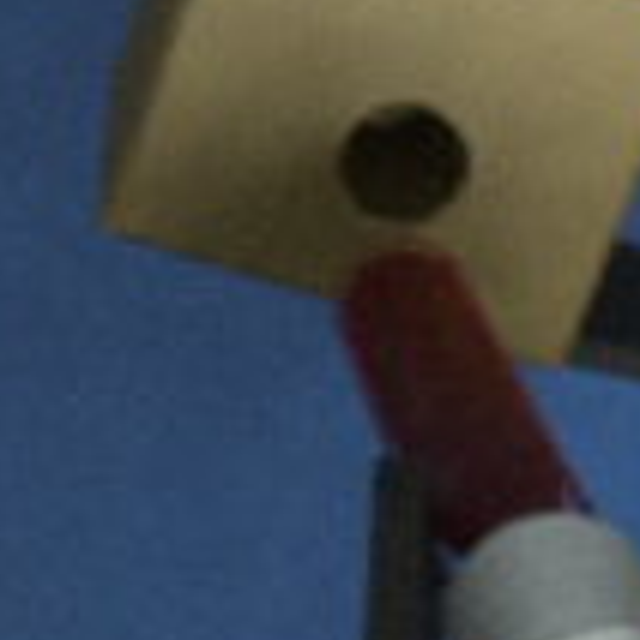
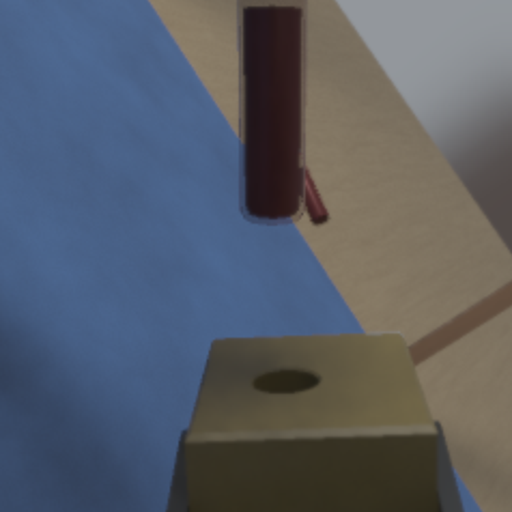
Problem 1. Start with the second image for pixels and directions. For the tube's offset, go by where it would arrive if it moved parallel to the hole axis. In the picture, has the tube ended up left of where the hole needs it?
Yes
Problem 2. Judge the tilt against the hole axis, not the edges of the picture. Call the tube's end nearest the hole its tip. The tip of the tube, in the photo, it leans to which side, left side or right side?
left
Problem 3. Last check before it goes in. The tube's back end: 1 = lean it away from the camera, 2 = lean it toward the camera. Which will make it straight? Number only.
1
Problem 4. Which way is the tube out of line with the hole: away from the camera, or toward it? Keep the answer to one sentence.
It is out of line away from the camera.
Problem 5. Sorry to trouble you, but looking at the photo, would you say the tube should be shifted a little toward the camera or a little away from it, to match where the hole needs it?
toward
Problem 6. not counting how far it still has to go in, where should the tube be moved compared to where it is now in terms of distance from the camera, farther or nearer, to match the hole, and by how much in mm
nearer, 2 mm
